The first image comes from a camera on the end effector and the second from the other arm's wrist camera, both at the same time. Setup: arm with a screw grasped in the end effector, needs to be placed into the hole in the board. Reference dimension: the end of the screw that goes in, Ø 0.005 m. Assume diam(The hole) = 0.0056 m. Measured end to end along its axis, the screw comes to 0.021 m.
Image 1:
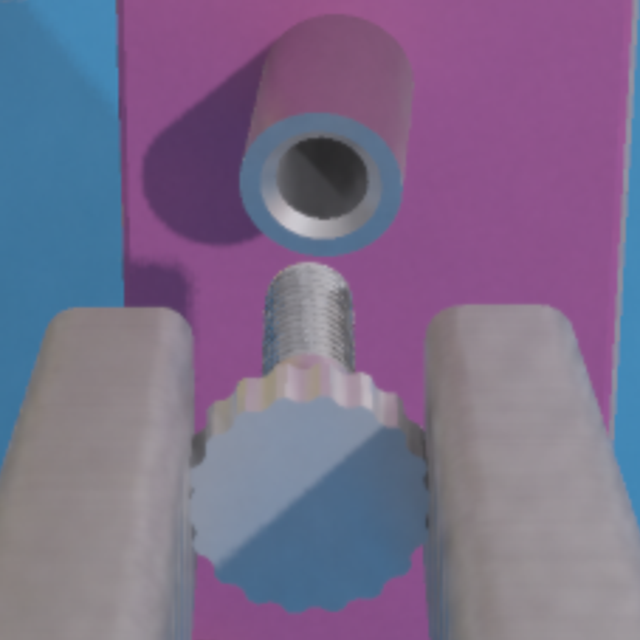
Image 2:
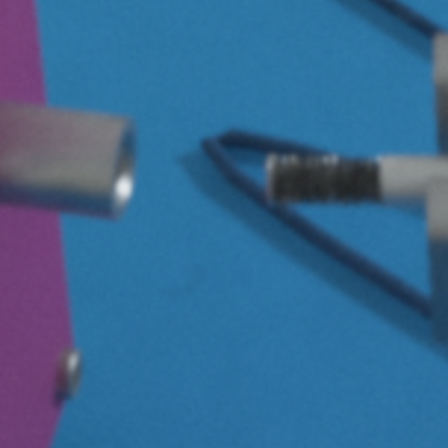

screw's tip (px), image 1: (308, 300)
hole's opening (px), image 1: (320, 185)
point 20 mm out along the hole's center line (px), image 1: (290, 366)
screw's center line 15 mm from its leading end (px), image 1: (309, 438)
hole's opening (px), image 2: (124, 168)
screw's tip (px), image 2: (269, 180)
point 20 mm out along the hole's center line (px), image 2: (333, 195)
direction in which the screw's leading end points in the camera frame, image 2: [-0.99, 0.01, 0.15]
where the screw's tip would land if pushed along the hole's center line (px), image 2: (125, 162)
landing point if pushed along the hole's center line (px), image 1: (328, 179)

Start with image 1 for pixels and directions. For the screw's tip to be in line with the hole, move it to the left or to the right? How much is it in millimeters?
0 mm

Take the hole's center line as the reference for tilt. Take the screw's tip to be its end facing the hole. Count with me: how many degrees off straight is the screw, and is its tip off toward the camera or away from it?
4.9 degrees, away from the camera.

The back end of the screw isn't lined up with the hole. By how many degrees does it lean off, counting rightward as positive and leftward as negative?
+4.3°

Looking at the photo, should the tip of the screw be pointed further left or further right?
It should be pointed further right.

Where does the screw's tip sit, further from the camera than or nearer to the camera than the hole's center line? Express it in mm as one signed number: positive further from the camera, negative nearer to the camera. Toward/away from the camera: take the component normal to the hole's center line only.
0

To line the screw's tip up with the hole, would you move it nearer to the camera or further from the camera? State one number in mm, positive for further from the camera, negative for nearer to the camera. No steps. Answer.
0
